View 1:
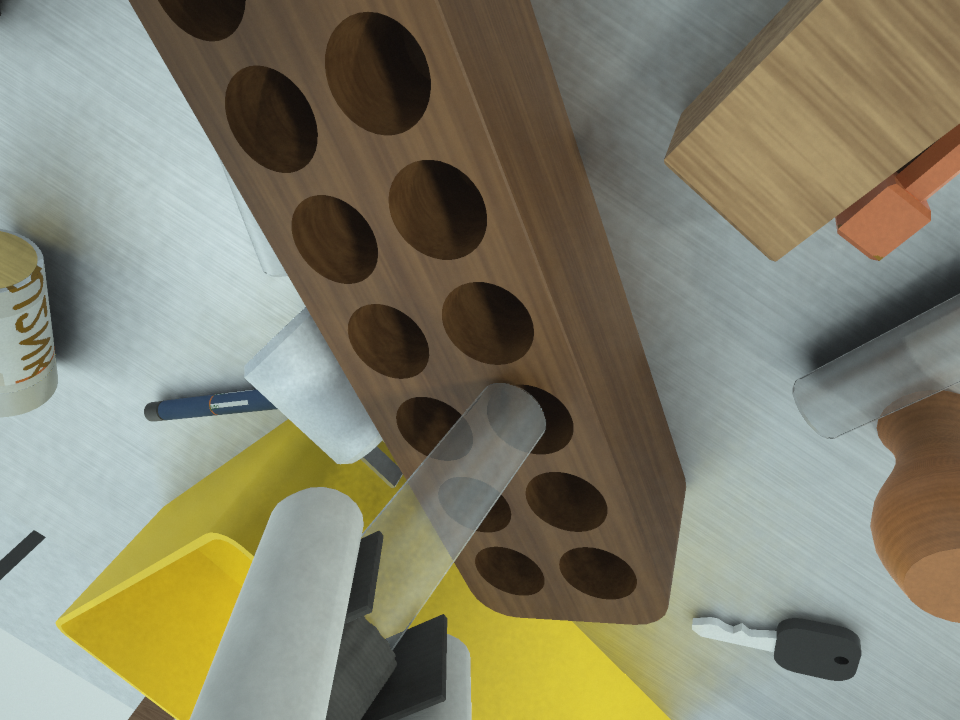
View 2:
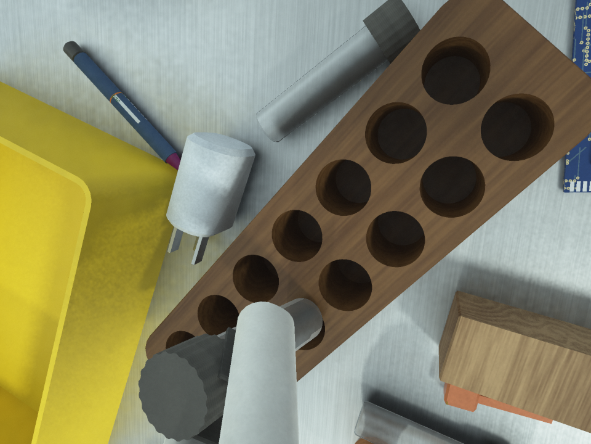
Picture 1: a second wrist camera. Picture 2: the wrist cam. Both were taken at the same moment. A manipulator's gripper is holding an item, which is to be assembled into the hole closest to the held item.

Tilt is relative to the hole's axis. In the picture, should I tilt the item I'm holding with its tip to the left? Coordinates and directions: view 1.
Yes
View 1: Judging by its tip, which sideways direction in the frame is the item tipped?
Right
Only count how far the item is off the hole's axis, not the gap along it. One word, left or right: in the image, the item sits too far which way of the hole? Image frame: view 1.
left
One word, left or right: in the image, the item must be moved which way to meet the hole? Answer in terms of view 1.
right
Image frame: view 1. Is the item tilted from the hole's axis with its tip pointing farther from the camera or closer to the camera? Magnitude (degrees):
6 degrees closer
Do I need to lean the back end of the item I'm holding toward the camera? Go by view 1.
Yes.
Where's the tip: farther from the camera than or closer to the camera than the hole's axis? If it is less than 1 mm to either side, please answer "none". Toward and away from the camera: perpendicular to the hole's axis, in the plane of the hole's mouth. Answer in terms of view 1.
closer
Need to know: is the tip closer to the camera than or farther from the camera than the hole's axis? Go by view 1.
closer
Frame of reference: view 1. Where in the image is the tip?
(514, 409)
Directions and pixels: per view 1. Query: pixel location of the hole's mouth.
(529, 420)
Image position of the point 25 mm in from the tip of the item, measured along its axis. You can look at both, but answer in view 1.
(449, 494)
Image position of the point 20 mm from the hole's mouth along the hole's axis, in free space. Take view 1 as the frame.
(499, 489)
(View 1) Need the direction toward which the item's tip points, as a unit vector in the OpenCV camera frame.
[0.50, -0.56, 0.65]
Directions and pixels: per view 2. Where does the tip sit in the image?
(304, 318)
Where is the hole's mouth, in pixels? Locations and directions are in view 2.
(300, 326)
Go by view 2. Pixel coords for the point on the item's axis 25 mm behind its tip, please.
(270, 338)
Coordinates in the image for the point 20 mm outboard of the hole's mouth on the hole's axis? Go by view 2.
(281, 352)
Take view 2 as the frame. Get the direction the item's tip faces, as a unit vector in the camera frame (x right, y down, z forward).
[0.43, -0.03, 0.90]
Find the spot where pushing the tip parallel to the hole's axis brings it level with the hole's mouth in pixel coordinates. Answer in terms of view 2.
(305, 316)
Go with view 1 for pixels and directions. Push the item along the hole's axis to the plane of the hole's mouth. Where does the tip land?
(516, 405)
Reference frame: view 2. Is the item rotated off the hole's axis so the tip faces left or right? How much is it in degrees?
7 degrees right
